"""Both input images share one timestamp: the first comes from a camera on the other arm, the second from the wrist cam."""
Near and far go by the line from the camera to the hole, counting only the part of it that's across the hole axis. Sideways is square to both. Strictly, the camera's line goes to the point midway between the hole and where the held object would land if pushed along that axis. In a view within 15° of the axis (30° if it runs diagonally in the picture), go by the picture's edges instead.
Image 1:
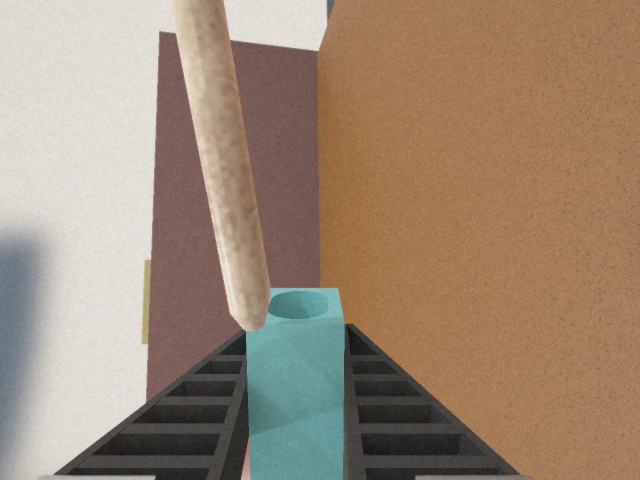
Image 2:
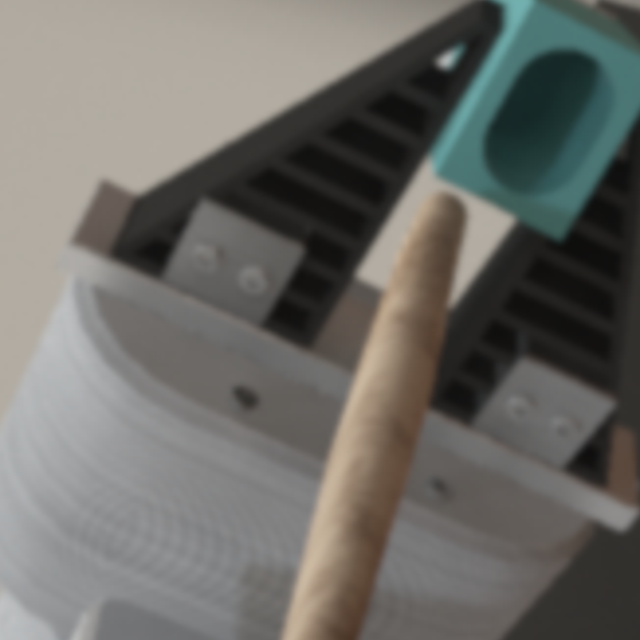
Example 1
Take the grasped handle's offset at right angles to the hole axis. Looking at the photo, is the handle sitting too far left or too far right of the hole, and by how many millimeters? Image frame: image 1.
Too far left, 9.1 mm

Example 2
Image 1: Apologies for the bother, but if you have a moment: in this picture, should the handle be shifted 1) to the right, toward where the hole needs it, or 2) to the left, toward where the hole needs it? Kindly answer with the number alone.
1

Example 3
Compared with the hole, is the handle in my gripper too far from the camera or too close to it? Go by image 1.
It's too close to the camera.

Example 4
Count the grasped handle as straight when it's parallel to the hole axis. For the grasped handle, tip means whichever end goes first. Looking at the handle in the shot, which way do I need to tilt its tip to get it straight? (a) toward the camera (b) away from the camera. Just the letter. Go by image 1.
a

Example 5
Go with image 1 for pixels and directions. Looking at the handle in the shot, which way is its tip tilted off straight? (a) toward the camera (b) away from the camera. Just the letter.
b

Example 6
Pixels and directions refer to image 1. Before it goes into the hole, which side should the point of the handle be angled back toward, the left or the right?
It should be angled back toward the left.

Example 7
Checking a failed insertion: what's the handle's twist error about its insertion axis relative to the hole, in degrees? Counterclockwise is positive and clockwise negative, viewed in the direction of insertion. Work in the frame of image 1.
4°
